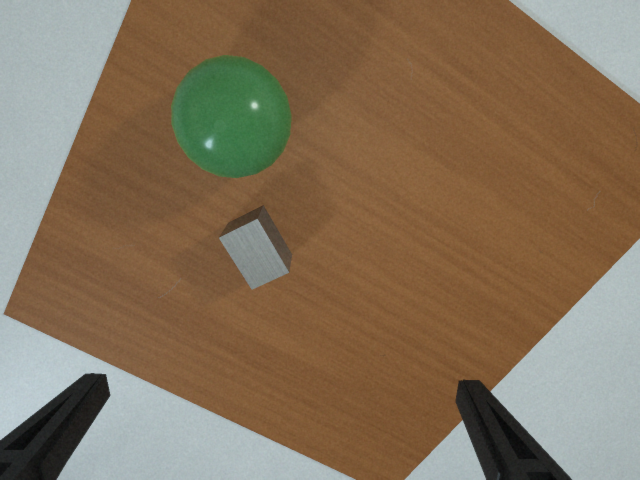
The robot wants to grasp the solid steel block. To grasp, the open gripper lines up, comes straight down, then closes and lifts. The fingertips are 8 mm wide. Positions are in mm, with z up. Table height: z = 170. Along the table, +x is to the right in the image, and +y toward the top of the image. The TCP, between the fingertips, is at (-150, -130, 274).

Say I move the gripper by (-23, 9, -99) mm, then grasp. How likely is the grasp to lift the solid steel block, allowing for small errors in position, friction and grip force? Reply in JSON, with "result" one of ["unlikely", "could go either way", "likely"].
{"result": "likely"}

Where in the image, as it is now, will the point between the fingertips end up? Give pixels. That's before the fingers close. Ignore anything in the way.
(253, 233)

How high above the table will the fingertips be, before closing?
5 mm
